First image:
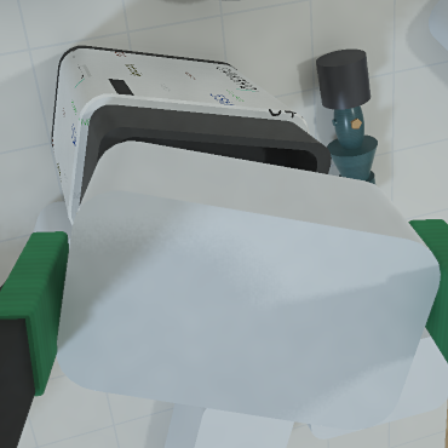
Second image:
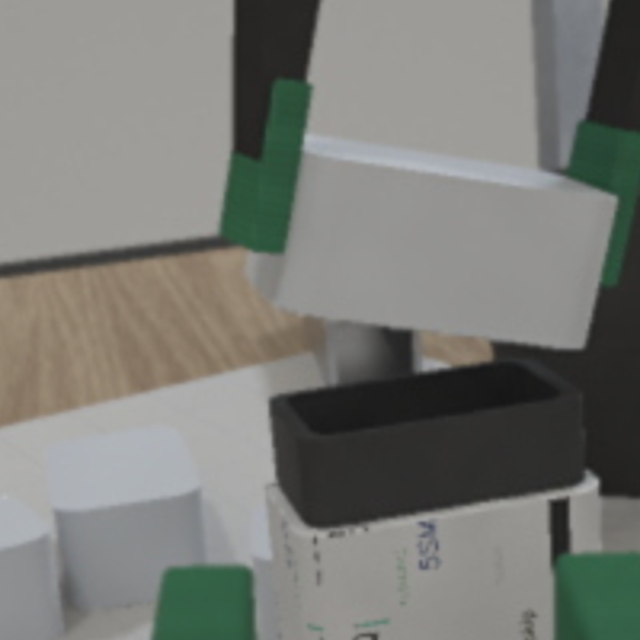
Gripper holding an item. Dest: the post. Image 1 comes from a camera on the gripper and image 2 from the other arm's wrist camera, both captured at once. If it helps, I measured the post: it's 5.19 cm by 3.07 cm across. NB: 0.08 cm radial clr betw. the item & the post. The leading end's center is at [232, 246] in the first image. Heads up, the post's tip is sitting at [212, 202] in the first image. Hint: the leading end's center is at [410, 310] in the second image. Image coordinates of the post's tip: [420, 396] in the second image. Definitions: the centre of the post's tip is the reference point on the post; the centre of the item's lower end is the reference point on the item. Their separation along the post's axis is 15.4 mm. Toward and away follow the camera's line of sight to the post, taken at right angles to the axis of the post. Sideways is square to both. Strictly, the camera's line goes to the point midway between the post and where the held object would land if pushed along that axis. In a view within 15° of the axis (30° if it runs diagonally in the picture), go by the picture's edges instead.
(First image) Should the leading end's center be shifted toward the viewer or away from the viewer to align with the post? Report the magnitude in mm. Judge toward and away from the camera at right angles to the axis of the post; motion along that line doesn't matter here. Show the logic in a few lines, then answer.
The first image: leading end at [232, 246], post at [212, 202]
The second image: leading end at [410, 310], post at [420, 396]
Let g be the gap along the axis, d the offset away from the first image's camera, and s the offset to the right in the first image
s ≈ -1.7 mm
In the first image it looks 9.4 mm out along the axis: 0.5 g + 0.86 d + 0.01 s = 9.4
In the second image it looks 15.5 mm out along the axis: 0.96 g + 0.16 d - 0.25 s = 15.5
Solving: g = 15.4 mm, d = 2.0 mm
=> 2.0 mm toward
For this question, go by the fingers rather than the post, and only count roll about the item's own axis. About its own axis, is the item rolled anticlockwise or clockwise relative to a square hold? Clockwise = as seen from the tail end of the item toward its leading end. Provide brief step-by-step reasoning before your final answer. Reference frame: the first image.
Across its leading end, its midline runs from [88, 222] to [374, 270]
Square in the fingers, that would run from [87, 251] to [379, 242]
So it's rolled about 12° clockwise
=> clockwise
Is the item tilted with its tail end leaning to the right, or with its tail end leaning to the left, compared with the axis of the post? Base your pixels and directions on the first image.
left
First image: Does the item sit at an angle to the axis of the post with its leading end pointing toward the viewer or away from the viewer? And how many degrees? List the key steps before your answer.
Leading end at [232, 246]
20 mm back along its center line: [240, 298]
If it were straight, that would be at [270, 302]
The difference has a component of 17.6 px toward the viewer
At about 4.71 px/mm, that's 17.6 / 4.71 = 3.7 mm
Its tail end leans asin(3.7 / 20) = 11° that way, so its leading end points away from the viewer
=> 11° away
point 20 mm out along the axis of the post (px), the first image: [243, 246]
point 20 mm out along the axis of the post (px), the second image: [413, 287]
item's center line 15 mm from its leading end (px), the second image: [427, 227]
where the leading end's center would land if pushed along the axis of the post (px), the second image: [416, 392]
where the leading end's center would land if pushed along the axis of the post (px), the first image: [210, 213]
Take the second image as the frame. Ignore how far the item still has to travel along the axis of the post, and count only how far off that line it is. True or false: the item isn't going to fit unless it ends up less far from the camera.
True
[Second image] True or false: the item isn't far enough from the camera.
False
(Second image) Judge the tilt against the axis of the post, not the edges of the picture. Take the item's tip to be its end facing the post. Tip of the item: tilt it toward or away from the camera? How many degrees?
Away, 4°
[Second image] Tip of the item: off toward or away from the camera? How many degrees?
Toward, 4°
